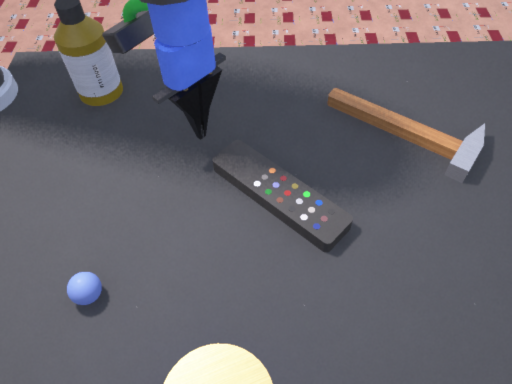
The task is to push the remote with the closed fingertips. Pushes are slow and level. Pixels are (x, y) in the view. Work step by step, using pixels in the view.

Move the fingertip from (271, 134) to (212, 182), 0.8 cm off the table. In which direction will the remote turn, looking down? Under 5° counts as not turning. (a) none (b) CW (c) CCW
Center of mass: (278, 192)
Looking along the push, its line passes 6.3 cm right of the center of mass.
Pushing on the right turns it counterclockwise.
Answer: c
